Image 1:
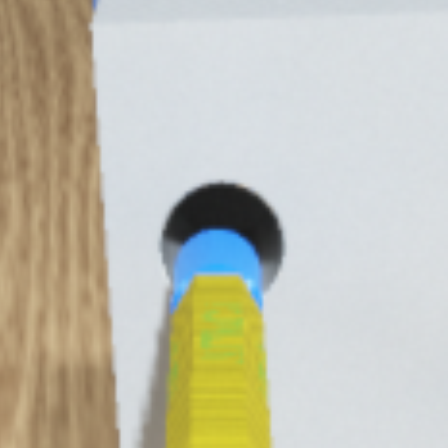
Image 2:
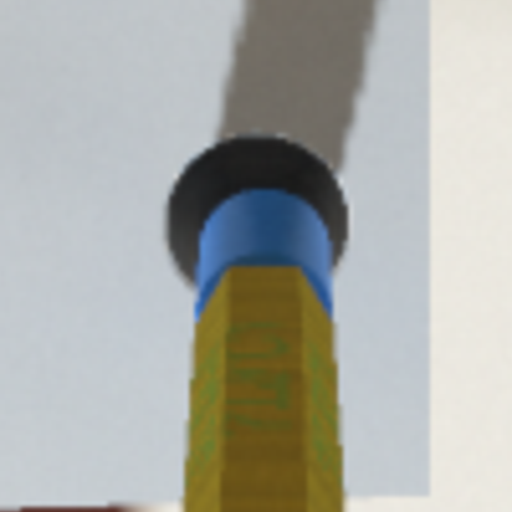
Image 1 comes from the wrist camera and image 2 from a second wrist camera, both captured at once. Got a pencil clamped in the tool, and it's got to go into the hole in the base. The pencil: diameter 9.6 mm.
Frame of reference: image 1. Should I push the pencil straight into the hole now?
Yes. It's lined up and straight, so slide it straight in.
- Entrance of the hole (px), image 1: [222, 249]
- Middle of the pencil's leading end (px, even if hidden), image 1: [217, 272]
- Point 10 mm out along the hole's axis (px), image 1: [222, 276]
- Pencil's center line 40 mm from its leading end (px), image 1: [218, 399]
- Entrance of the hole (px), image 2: [257, 225]
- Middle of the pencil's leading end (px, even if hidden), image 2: [264, 247]
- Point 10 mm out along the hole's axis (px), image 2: [257, 273]
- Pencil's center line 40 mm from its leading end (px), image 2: [263, 486]
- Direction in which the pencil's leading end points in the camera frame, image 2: [-0.01, -0.50, 0.86]
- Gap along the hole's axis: 6 mm
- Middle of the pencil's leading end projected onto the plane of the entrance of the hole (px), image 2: [264, 217]
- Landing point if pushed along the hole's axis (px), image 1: [217, 255]
